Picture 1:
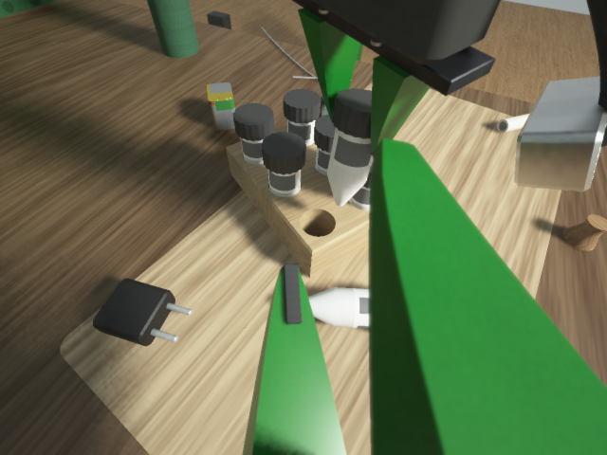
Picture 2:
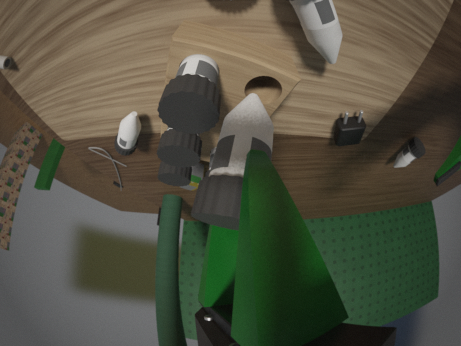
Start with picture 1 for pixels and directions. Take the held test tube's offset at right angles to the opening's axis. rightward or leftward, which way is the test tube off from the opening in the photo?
rightward

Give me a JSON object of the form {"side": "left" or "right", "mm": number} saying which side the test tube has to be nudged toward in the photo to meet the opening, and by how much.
{"side": "left", "mm": 14.1}

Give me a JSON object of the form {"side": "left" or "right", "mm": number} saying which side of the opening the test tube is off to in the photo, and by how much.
{"side": "right", "mm": 14.1}

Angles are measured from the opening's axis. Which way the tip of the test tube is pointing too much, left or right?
It points too much to the left.

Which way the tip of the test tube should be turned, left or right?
It should be turned to the right.

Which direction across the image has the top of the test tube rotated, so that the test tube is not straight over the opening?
Right

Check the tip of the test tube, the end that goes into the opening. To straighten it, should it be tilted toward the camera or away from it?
Away from it

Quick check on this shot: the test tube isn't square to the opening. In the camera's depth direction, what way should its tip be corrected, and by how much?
Away from the camera, 8°

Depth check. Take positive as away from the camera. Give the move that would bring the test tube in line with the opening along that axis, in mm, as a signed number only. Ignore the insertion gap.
-3.3

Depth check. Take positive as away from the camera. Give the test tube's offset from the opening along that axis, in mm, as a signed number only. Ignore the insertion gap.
+3.3
